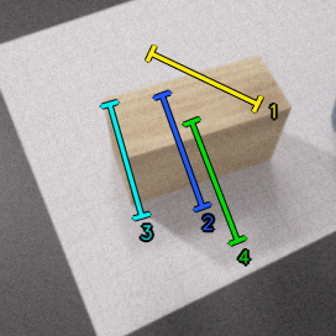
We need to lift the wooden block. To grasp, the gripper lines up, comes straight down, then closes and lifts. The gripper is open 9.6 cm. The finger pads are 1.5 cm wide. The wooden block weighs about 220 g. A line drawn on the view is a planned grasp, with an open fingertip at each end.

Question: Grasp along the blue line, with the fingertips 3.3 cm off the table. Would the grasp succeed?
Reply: Yes
